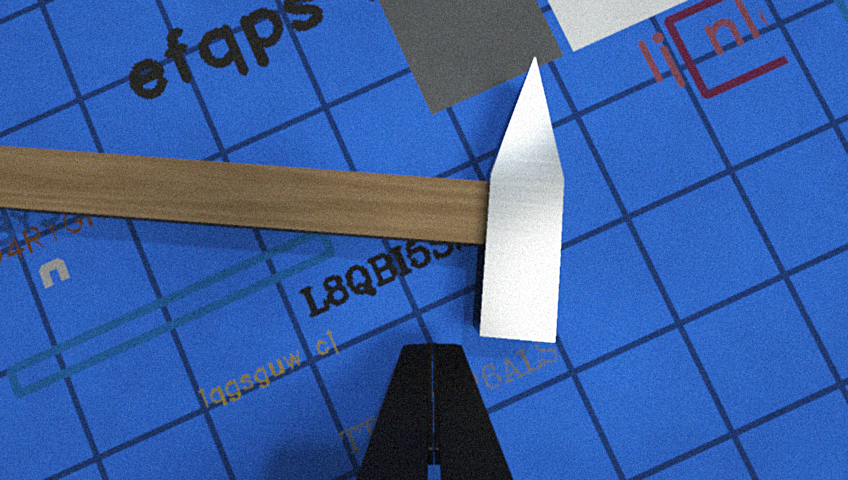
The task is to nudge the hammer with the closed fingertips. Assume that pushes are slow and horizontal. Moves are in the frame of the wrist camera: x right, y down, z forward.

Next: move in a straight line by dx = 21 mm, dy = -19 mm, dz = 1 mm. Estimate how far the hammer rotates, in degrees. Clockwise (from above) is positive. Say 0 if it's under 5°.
-17
